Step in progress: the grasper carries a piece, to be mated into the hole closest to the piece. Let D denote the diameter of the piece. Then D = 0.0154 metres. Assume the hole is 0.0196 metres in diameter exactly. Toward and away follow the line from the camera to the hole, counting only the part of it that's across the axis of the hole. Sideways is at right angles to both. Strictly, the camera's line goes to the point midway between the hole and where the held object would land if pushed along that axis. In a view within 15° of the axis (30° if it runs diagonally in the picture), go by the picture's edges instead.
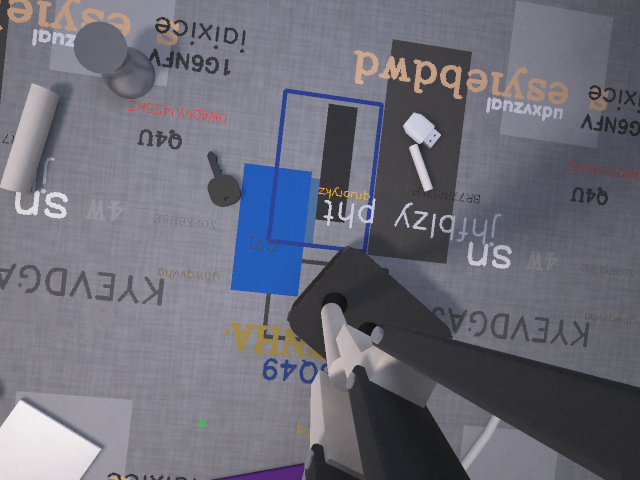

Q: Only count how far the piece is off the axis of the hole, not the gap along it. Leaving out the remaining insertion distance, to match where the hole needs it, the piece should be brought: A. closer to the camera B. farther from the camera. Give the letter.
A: A
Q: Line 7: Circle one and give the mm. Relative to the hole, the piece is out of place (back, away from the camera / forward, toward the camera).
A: Back, away from the camera, 1.9 mm
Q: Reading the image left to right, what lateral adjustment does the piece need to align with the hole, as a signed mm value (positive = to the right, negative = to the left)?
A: +4.7 mm
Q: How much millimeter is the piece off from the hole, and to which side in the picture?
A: 4.7 mm to the left
